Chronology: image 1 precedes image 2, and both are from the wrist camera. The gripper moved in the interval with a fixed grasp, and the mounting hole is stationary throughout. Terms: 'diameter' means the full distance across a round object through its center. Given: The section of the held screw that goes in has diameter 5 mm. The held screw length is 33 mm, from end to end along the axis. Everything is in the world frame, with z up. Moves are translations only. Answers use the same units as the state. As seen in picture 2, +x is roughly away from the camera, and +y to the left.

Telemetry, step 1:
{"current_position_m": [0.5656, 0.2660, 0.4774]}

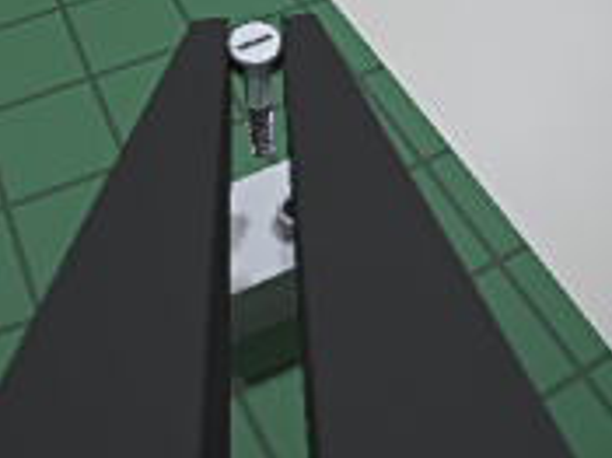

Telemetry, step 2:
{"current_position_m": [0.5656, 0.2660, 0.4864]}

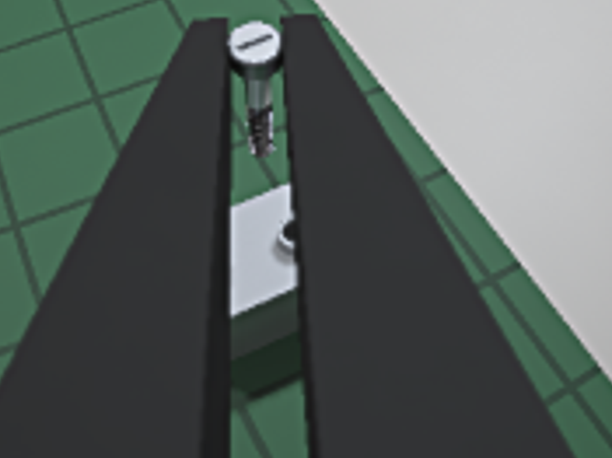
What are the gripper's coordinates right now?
[0.5656, 0.2660, 0.4864]
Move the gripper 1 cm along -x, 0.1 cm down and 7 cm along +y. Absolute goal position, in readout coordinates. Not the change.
[0.5556, 0.3360, 0.4854]
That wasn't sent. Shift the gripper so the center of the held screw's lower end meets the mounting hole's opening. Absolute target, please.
[0.5569, 0.2591, 0.4684]
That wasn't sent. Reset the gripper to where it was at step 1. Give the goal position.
[0.5656, 0.2660, 0.4774]
